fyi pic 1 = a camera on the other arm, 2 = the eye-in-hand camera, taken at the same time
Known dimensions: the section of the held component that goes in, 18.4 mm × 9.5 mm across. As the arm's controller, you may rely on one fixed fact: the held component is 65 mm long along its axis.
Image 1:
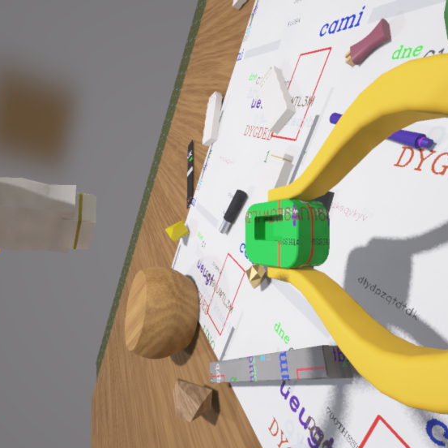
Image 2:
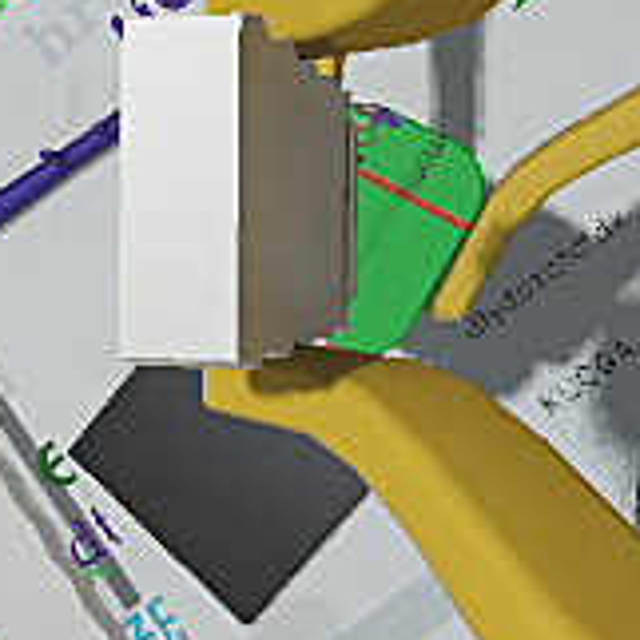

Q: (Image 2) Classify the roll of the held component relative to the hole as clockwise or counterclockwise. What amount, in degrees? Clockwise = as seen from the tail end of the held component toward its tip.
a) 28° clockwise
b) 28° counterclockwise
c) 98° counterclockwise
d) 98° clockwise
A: b
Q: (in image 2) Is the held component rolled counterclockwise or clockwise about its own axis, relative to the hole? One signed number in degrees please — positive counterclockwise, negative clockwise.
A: +28
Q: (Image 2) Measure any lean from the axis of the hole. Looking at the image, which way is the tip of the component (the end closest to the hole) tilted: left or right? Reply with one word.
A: right
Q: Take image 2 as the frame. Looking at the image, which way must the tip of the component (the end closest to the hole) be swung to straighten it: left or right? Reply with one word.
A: left
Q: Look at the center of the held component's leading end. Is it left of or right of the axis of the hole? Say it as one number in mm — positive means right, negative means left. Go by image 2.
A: +0.1
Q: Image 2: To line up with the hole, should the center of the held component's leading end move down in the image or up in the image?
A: Down
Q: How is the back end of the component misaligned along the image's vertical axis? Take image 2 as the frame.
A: Tilted up
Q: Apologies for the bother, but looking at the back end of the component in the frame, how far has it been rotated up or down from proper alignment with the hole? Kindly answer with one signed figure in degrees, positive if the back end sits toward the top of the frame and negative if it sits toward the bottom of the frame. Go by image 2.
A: +2°
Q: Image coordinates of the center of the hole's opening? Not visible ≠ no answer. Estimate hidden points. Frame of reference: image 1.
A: (267, 228)
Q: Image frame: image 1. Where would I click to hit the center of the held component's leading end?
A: (92, 223)
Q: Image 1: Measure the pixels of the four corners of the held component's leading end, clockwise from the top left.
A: (96, 196), (95, 222), (88, 248), (89, 225)
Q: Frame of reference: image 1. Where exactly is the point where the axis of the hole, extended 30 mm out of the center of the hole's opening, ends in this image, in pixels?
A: (202, 227)
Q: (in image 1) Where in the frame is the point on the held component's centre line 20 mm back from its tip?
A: (17, 217)
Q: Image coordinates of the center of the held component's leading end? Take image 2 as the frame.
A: (314, 213)
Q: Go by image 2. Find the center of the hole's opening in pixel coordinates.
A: (349, 221)
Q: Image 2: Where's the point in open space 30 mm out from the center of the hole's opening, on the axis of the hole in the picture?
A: (336, 224)
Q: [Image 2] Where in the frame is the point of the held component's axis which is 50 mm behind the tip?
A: (222, 196)
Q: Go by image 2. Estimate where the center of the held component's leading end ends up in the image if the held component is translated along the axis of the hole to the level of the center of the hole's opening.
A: (349, 210)
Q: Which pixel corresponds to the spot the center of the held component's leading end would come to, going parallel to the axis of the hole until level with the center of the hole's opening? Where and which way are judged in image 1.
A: (270, 226)
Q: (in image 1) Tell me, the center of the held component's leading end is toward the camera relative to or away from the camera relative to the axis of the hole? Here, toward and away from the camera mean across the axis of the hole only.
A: Toward
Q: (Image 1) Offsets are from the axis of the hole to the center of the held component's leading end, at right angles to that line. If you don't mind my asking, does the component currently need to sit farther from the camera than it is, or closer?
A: farther
